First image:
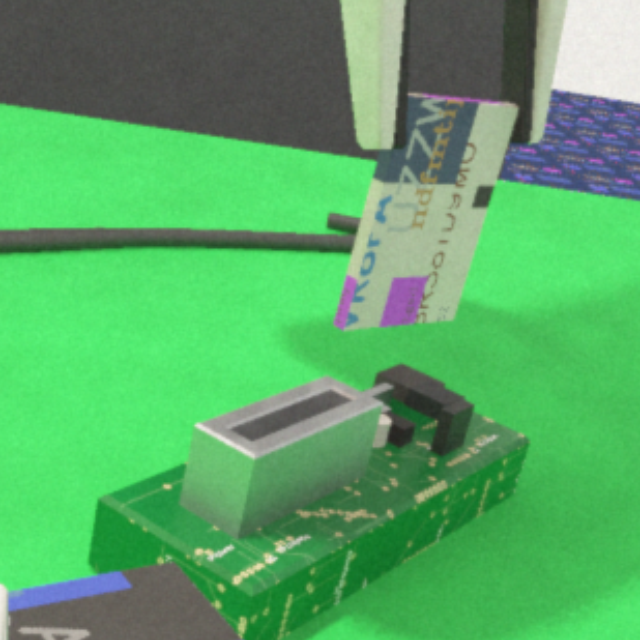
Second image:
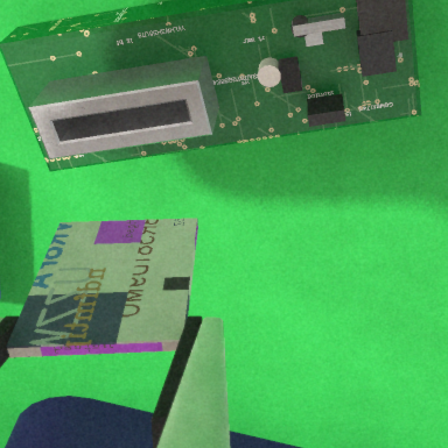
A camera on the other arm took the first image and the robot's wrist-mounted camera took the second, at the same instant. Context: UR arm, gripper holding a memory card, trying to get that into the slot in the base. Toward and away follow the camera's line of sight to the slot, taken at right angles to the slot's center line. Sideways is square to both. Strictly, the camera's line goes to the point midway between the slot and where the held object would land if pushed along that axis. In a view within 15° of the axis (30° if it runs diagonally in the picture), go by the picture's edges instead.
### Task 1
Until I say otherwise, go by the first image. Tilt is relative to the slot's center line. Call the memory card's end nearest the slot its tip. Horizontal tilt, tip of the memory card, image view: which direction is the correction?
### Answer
Right
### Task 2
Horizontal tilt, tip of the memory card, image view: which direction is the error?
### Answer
Left
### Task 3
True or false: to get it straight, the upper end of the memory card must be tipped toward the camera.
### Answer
True
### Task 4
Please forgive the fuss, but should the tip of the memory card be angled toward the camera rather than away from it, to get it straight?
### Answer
No
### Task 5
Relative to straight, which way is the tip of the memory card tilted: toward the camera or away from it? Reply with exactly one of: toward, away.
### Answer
toward
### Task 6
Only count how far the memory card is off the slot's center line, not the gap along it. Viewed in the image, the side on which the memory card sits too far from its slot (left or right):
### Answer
Right
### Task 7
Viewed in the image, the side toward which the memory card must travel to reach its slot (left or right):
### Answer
Left
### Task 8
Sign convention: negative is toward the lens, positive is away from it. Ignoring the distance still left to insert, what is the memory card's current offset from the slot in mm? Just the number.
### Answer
-3.8
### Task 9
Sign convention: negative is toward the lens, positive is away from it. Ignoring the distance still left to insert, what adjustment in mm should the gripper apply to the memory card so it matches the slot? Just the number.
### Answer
3.8
